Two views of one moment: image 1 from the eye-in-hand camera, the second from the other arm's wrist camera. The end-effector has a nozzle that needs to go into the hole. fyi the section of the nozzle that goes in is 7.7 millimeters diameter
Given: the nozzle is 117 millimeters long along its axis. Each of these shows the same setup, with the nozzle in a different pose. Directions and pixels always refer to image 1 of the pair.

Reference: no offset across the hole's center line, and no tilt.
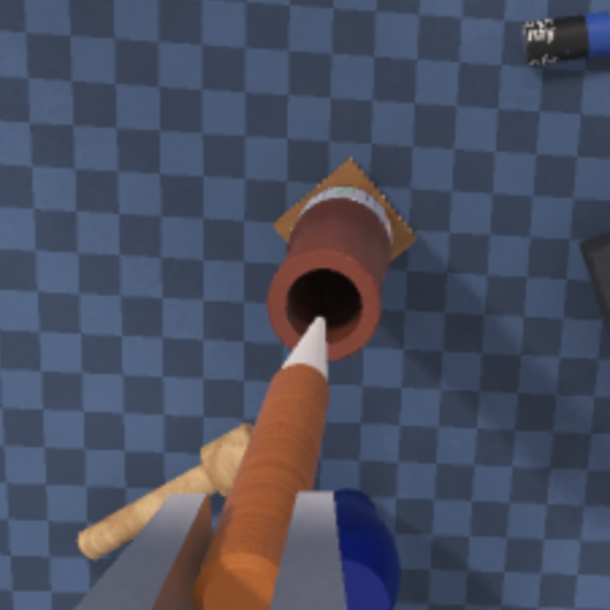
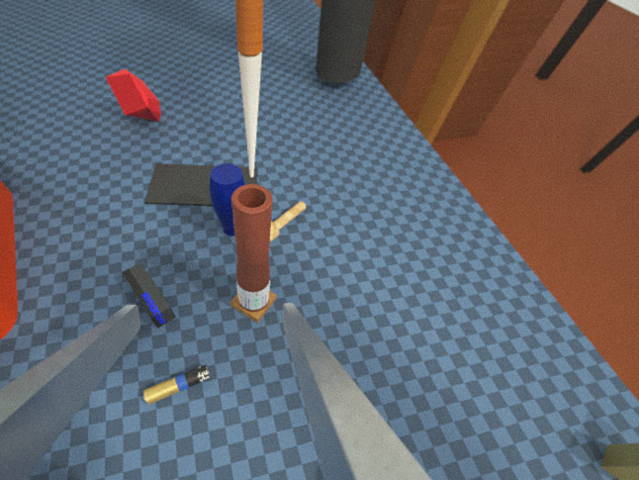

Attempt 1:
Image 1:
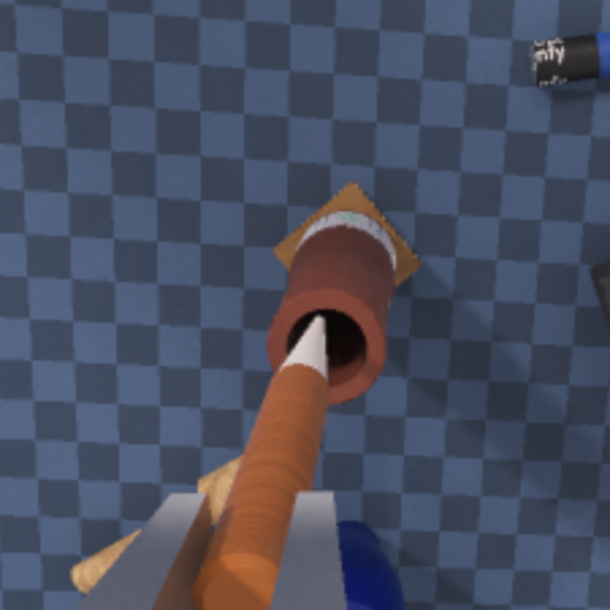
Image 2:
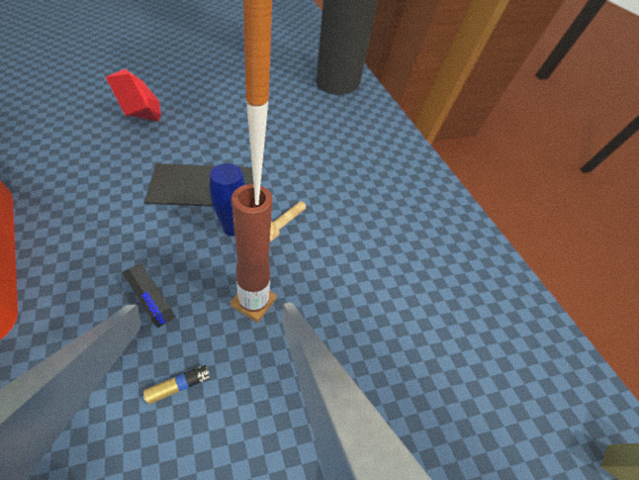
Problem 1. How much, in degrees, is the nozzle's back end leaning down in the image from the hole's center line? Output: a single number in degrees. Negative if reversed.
0
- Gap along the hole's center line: 0.2 mm

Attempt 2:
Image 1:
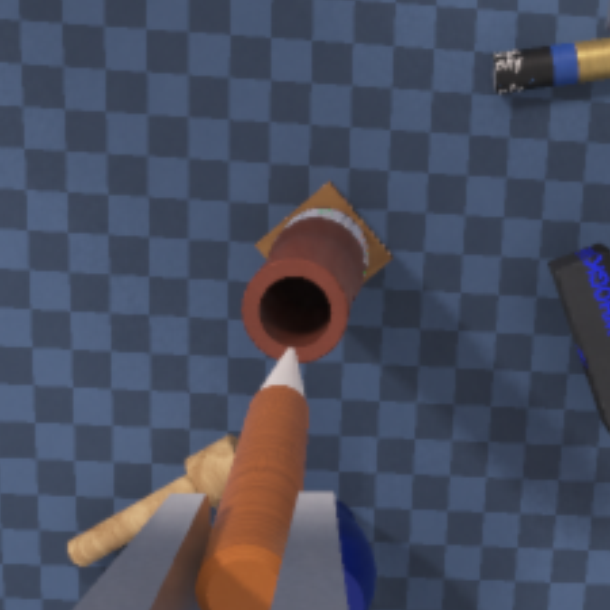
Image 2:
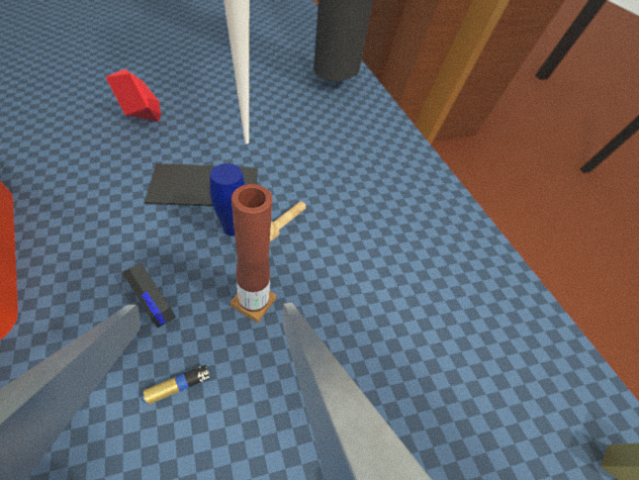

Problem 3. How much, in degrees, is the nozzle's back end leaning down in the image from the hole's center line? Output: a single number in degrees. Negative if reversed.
-1
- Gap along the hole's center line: 28.2 mm

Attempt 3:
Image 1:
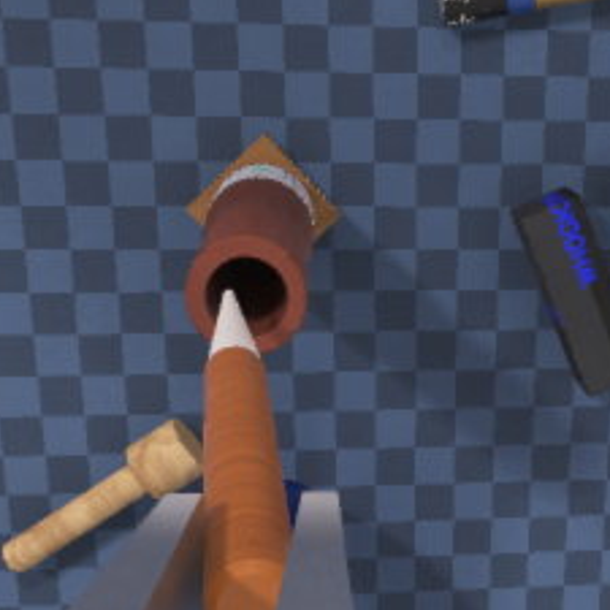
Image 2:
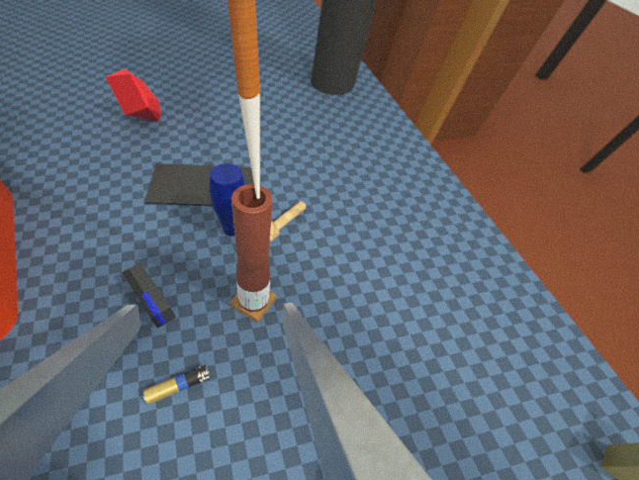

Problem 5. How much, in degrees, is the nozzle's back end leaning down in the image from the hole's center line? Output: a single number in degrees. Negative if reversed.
1
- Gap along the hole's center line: 0.2 mm
